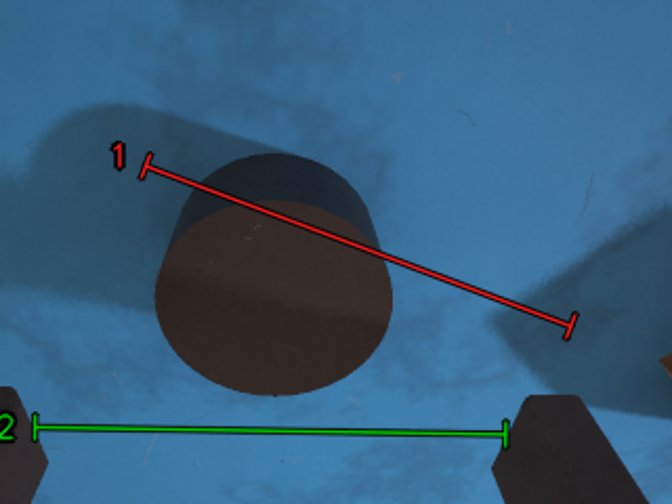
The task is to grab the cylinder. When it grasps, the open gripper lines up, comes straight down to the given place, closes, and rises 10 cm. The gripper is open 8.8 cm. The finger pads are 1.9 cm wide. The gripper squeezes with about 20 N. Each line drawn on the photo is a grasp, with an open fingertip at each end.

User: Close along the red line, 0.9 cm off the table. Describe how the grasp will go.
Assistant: It's held firmly, and lifts cleanly.
